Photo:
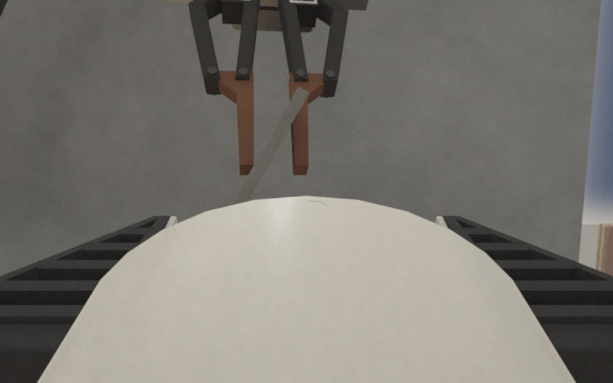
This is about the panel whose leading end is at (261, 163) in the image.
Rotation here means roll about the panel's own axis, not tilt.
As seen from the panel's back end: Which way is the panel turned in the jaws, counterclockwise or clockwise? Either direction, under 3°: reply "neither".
counterclockwise
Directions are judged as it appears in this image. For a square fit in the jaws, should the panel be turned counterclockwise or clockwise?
counterclockwise
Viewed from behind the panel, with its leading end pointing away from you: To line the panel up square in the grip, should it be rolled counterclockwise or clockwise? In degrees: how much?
clockwise, 29°
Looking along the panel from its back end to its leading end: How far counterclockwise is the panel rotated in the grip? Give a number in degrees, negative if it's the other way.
29
